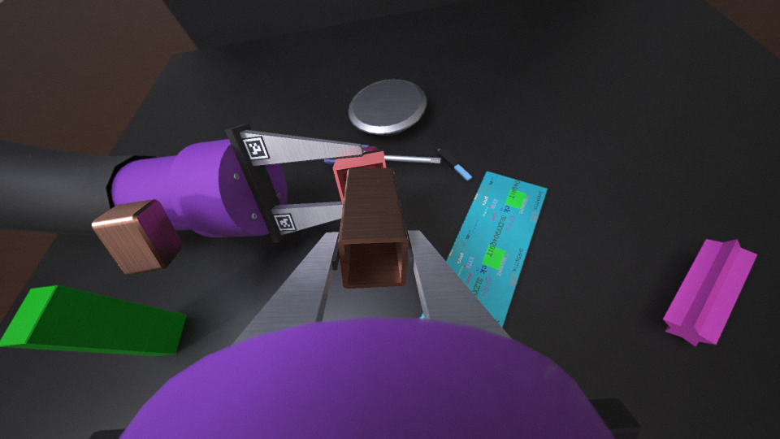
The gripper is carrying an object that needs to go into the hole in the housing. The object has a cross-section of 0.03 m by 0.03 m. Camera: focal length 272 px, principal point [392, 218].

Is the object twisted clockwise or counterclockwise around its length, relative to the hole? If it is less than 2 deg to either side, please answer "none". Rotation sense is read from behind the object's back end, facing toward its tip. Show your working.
Across its tip, its midline runs from [348, 189] to [393, 188]
Matched to the hole, that would run from [349, 192] to [393, 185]
So it's rolled about 9° clockwise
Final answer: Clockwise

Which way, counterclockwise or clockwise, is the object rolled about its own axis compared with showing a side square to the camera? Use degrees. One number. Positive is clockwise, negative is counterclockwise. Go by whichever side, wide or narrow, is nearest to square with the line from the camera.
1

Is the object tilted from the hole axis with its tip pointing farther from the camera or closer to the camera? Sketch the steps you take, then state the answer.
If it were straight, the object would be seen about 22° from end-on
It's seen about 28° from end-on
Its back end leans 28 - 22 = 6° farther from the camera, so its tip points closer to the camera
Final answer: Closer

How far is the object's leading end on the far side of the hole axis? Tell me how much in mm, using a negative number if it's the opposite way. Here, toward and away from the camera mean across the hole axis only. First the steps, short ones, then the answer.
Tip at [371, 189], hole at [363, 187]
Gap along the axis ≈ 8.6 mm
Pushed straight in, it lands at [371, 184]
Its miss has a component of 3.8 px closer to the camera
Scale that way ≈ 1.34 px/mm
Offset = 3.8 / 1.34 = 2.8 mm
Final answer: -2.8
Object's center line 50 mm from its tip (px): [373, 234]
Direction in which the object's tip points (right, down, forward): [-0.08, -0.56, 0.82]
